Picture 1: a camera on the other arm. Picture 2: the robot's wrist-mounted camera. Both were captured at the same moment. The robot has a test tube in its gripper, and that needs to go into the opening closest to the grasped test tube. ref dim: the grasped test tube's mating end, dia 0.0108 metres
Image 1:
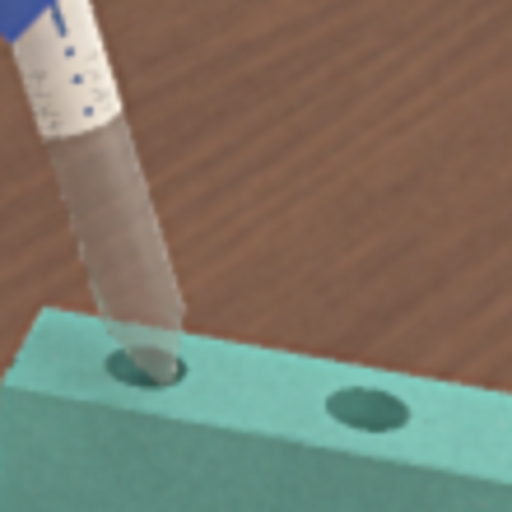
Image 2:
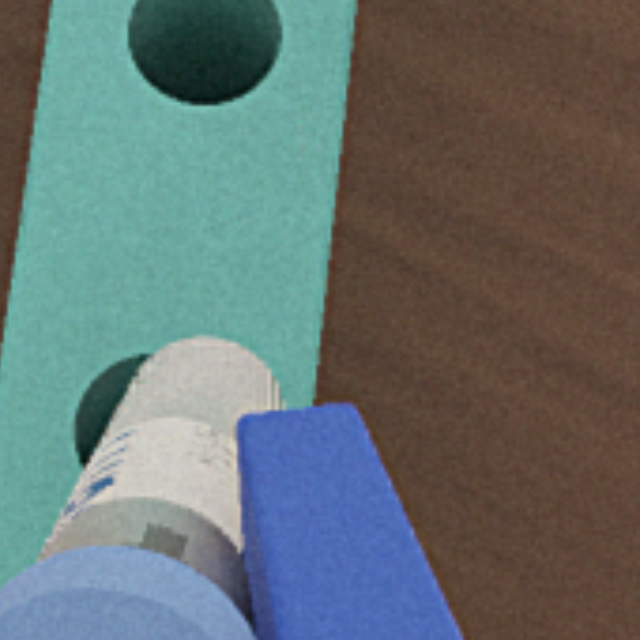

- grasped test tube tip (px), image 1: (165, 380)
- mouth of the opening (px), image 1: (145, 366)
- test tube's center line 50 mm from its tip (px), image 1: (53, 34)
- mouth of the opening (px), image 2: (154, 432)
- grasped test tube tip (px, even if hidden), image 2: (213, 389)
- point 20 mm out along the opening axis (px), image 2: (156, 369)
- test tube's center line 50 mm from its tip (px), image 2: (154, 569)
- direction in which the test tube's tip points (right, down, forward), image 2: [0.18, -0.12, 0.98]
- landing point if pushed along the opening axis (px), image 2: (212, 391)
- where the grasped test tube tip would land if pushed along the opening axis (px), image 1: (164, 384)
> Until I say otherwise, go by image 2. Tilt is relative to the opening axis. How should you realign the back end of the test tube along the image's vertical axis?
Tilt it up
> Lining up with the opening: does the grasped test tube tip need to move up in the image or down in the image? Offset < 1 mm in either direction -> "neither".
down
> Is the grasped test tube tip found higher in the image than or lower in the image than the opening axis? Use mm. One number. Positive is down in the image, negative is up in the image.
-2.9
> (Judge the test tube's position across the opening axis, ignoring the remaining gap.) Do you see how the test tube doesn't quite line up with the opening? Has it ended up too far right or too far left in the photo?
It's ended up too far right.
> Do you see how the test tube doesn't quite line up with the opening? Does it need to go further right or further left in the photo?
It needs to go further left.
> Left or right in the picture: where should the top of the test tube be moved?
Right
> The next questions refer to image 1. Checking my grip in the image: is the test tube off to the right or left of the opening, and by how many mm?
Right, 2.8 mm
